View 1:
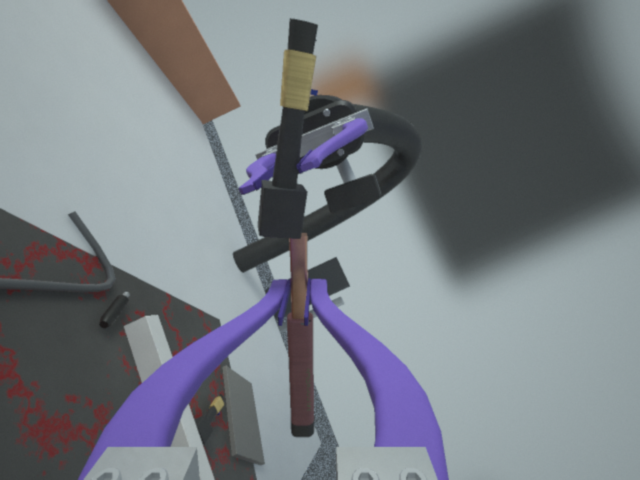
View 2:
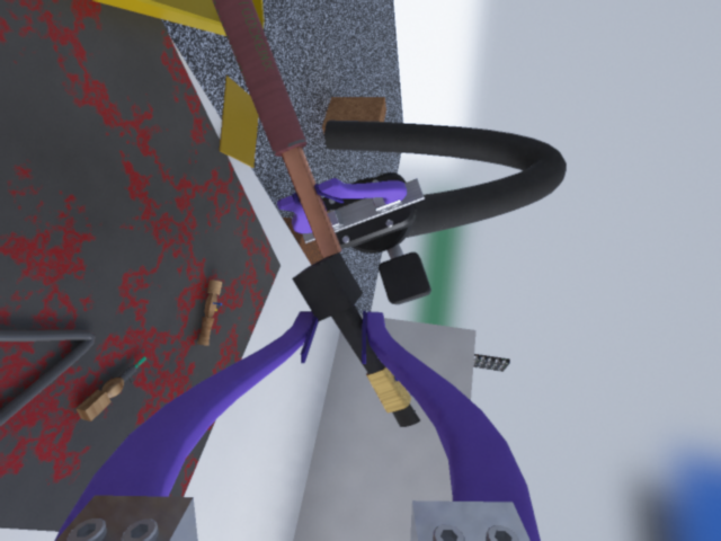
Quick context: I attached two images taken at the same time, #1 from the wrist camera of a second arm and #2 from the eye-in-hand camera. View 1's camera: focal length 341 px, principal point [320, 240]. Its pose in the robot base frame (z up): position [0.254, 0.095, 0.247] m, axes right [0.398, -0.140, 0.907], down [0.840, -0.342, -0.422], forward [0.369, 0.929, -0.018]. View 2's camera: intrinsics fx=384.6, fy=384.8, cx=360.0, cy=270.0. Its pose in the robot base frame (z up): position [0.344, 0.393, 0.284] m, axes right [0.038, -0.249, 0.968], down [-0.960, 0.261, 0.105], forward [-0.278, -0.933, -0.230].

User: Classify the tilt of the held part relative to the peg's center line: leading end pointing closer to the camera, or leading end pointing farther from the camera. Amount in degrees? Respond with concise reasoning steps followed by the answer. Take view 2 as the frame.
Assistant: Leading end at [315, 264]
50 mm back along its center line: [373, 361]
If it were straight, that would be at [357, 368]
The difference has a component of 1.4 px closer to the camera
At about 0.88 px/mm, that's 1.4 / 0.88 = 1.6 mm
Its back end leans asin(1.6 / 50) = 2° that way, so its leading end points farther from the camera
=> 2° farther

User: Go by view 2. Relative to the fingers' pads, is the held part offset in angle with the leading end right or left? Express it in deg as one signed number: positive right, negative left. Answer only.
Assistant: -30

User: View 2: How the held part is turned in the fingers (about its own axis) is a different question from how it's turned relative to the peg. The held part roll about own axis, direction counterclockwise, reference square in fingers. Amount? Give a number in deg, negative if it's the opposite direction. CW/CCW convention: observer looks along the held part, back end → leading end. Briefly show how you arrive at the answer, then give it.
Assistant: Across its leading end, its midline runs from [298, 273] to [332, 254]
Square in the fingers, that would run from [296, 275] to [334, 253]
So it's rolled about 19° counterclockwise
=> 19

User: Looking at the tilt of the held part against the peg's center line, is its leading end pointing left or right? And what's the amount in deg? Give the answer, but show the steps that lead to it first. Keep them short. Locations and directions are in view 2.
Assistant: Leading end at [315, 264]
50 mm back along its center line: [373, 361]
If it were straight, that would be at [357, 368]
The difference has a component of 17.2 px right
At about 2.26 px/mm, that's 17.2 / 2.26 = 7.6 mm
Its back end leans asin(7.6 / 50) = 9° that way, so its leading end points left
=> 9° left

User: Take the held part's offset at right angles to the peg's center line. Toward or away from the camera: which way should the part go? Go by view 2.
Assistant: Toward the camera

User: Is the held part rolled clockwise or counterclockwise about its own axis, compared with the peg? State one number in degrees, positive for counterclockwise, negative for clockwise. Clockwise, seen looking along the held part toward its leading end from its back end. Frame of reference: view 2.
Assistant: 13

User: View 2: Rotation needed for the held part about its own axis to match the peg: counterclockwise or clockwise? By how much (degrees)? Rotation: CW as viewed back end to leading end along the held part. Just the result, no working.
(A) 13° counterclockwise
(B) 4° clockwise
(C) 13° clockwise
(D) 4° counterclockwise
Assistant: C
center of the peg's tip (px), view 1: [298, 234]
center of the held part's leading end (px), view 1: [278, 231]
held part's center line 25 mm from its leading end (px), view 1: [285, 178]
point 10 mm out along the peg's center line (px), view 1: [297, 213]
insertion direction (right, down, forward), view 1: [0.00, 0.94, 0.35]
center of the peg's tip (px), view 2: [332, 254]
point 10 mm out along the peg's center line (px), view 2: [340, 276]
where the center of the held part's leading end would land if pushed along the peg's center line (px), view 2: [313, 260]
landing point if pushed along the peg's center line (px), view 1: [278, 235]
